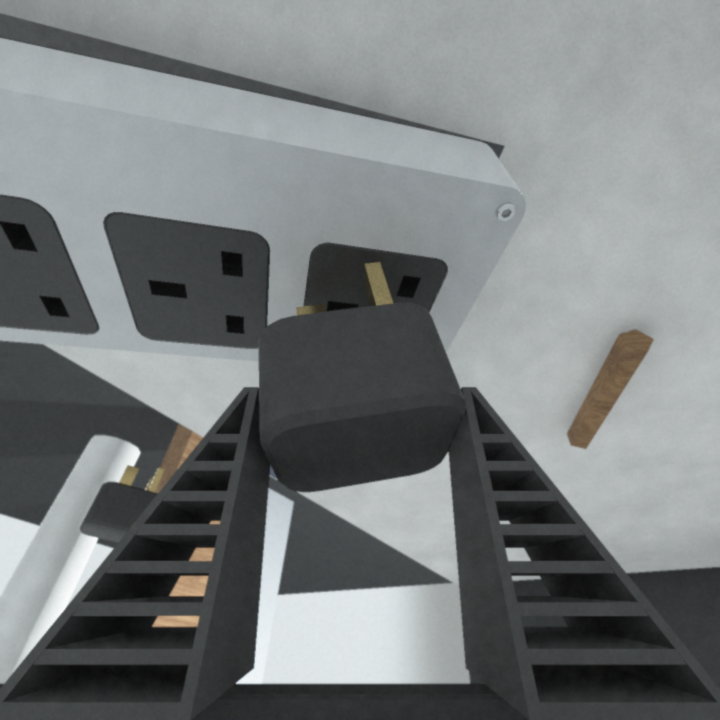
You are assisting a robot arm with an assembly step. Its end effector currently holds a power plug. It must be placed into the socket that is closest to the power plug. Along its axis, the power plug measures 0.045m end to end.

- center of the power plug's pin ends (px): [337, 306]
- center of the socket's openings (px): [367, 311]
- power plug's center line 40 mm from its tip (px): [362, 432]
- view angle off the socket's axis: 43 degrees
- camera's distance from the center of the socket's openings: 11.6 cm
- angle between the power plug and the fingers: 13 degrees
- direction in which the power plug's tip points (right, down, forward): [-0.17, -0.78, 0.60]
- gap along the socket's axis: 2.7 mm
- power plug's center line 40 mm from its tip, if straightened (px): [342, 431]
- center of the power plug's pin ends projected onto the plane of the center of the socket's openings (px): [337, 299]
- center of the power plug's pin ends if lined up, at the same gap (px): [367, 318]
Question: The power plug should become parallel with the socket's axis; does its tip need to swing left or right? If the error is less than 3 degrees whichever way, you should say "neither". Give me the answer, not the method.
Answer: right
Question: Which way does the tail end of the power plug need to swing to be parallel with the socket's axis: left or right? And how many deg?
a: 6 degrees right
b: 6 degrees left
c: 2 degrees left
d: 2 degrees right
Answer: b
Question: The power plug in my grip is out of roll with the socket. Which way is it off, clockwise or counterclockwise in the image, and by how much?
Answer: Counterclockwise, by 12°.
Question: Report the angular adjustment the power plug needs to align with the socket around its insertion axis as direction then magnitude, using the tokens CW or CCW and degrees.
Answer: CW 12
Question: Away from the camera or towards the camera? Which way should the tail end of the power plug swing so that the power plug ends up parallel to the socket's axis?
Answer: towards
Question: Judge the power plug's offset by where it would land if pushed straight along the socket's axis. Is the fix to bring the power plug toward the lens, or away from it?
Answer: Away from the lens, 5.6 mm.
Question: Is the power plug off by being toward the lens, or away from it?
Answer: Toward the lens, 5.6 mm.
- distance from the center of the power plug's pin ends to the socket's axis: 10.1 mm
